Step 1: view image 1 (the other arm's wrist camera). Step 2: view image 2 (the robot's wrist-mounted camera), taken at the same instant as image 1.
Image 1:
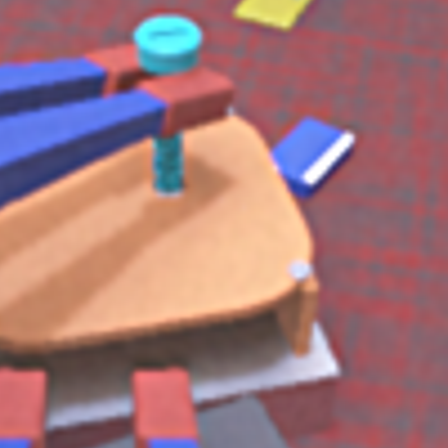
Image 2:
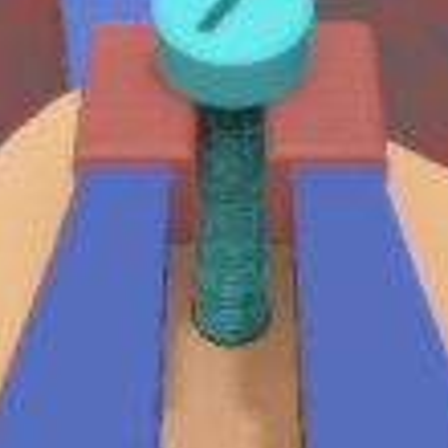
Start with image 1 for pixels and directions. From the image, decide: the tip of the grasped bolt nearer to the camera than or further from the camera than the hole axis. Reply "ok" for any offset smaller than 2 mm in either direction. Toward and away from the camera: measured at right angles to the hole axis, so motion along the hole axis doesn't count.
ok
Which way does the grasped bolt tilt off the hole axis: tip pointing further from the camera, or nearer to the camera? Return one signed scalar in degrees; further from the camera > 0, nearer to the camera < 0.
0
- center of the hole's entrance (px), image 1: (168, 186)
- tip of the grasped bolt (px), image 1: (168, 185)
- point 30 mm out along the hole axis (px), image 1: (168, 59)
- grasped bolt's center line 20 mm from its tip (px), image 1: (168, 103)
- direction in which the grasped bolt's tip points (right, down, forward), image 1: [0.04, 0.77, 0.64]
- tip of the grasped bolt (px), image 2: (229, 310)
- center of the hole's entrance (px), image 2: (231, 313)
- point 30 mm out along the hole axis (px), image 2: (232, 54)
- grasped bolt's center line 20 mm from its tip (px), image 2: (231, 144)
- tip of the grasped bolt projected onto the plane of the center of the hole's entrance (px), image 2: (229, 312)
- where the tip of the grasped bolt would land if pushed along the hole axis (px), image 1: (168, 185)
